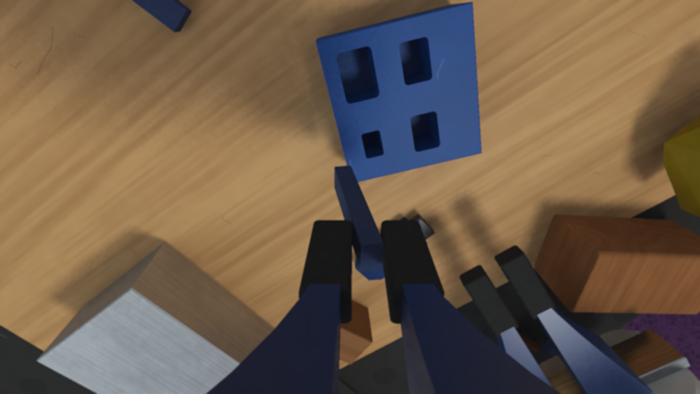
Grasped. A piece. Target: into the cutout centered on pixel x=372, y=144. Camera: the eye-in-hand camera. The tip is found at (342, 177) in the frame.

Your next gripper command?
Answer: Swing the piece's tail end 6.5° left and 7.6° closer to the camera, pivoting on its tip. Twist it 12.8° counterclockwise, as seen from its tail end. Shift the piece 14.0 mm right and 5.7 mm closer to the camera. Then slide it straight in.
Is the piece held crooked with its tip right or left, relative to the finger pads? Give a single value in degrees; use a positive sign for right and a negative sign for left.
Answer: -11.7
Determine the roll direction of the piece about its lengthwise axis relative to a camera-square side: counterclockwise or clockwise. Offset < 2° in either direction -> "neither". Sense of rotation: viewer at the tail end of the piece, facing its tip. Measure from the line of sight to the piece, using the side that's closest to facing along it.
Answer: clockwise
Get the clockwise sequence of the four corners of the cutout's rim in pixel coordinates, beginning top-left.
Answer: (360, 134), (379, 129), (384, 154), (366, 159)
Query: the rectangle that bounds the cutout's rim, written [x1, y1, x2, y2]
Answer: [360, 129, 384, 159]
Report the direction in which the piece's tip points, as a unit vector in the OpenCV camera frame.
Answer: [-0.20, -0.53, 0.82]
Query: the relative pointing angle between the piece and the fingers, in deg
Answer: 14.8°
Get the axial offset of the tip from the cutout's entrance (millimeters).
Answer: 12.0 mm
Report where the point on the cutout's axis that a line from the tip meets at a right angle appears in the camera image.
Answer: (376, 155)
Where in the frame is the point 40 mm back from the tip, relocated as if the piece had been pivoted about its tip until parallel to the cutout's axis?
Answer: (348, 235)
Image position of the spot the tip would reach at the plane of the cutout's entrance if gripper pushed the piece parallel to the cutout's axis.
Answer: (341, 165)
